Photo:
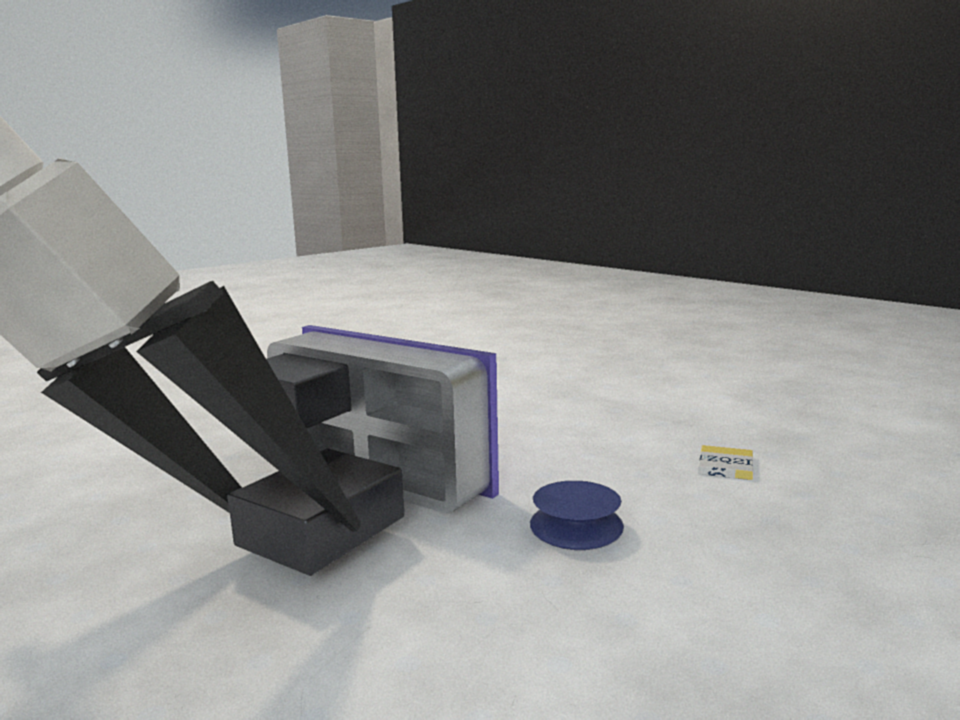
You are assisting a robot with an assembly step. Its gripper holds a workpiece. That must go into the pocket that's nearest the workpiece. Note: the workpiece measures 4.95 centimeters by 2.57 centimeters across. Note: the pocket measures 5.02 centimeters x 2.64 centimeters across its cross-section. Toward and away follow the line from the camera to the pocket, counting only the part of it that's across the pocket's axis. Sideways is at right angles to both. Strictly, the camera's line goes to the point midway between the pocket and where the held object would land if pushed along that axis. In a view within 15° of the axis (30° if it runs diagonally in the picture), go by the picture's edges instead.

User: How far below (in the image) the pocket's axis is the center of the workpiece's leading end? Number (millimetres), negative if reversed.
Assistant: -3.3
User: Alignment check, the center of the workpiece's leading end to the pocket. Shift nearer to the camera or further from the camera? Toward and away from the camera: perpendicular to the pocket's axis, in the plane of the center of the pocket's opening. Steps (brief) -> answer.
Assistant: Leading end at [364, 481], pocket at [405, 467]
Gap along the axis ≈ 24.3 mm
Pushed straight in, it lands at [397, 464]
Its miss has a component of 6.0 px further from the camera
Scale that way ≈ 1.37 px/mm
Offset = 6.0 / 1.37 = 4.4 mm
Answer: nearer
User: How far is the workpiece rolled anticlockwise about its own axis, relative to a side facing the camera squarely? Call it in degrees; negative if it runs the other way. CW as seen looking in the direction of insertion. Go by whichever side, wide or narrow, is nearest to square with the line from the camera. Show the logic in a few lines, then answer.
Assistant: Across its leading end, its midline runs from [363, 458] to [366, 504]
Square to the camera, that would run from [353, 459] to [376, 504]
So it's rolled about 33° clockwise
Answer: -33
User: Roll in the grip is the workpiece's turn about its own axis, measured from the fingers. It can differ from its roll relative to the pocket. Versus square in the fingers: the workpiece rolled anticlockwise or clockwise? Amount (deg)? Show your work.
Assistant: Across its leading end, its midline runs from [363, 458] to [366, 504]
Square in the fingers, that would run from [356, 457] to [372, 505]
So it's rolled about 20° clockwise
Answer: 20 degrees clockwise
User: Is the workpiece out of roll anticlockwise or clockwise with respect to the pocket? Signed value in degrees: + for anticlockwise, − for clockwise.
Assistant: 0
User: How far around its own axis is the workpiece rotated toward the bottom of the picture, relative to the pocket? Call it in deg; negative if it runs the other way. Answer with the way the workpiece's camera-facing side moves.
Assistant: 0
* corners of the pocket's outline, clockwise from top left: [367, 433], [443, 453], [445, 502], [370, 480]
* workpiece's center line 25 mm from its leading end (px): [327, 501]
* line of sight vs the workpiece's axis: 49 degrees
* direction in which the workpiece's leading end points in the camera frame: [0.55, -0.23, 0.80]
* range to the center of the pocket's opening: 38.9 cm
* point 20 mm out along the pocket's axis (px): [379, 481]
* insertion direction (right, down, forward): [0.56, -0.23, 0.80]
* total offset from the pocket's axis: 5.5 mm
